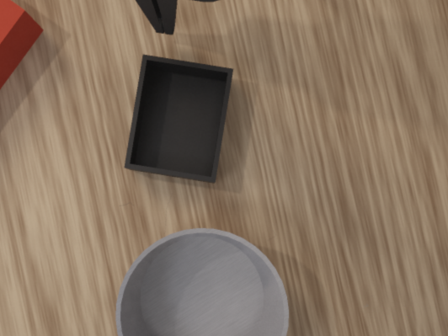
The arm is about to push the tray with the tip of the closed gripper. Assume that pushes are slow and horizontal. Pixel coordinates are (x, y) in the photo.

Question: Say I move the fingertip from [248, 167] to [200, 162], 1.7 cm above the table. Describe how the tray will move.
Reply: It slides, and turns clockwise by about 15° (seen from above).

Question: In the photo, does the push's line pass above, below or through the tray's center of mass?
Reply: Below it

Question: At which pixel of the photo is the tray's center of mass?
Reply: [180, 121]
